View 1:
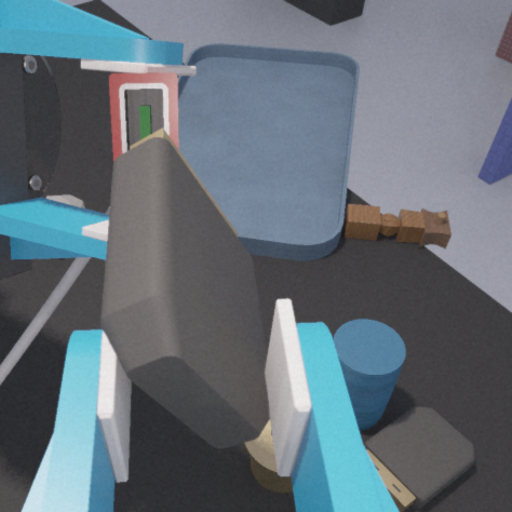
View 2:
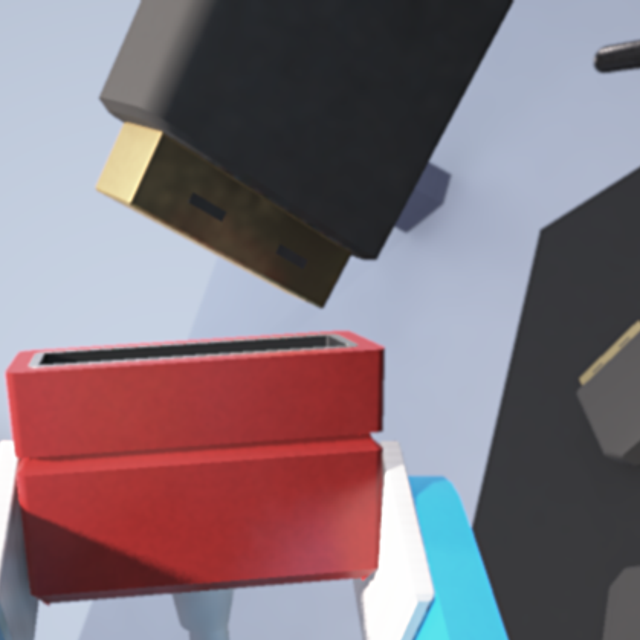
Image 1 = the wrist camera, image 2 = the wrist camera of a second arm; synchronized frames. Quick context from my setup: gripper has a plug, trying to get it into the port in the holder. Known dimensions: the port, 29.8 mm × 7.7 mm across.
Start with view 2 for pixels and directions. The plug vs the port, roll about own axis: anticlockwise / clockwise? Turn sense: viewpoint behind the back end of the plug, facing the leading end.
anticlockwise
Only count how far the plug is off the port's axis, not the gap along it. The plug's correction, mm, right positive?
-3.1 mm
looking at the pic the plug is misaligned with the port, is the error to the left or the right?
to the right
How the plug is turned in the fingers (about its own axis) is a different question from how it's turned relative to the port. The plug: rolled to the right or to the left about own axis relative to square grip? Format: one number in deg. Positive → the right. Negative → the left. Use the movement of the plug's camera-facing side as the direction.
29.7
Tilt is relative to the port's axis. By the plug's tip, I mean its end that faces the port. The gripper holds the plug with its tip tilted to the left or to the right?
The tip is tilted to the left.
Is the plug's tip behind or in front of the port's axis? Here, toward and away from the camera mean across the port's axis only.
behind
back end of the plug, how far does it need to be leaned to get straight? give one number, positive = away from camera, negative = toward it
-4.3°
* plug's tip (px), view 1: (187, 192)
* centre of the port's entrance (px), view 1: (146, 166)
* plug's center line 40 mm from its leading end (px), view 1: (196, 359)
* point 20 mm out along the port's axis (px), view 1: (140, 180)
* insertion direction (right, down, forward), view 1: [-0.01, -0.37, 0.93]
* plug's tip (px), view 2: (217, 254)
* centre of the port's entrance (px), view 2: (191, 349)
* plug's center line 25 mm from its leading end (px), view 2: (329, 24)
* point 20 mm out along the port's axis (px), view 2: (181, 135)
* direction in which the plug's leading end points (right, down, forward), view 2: [-0.44, 0.87, 0.21]
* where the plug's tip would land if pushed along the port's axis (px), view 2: (220, 335)
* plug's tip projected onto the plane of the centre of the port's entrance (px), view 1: (187, 185)
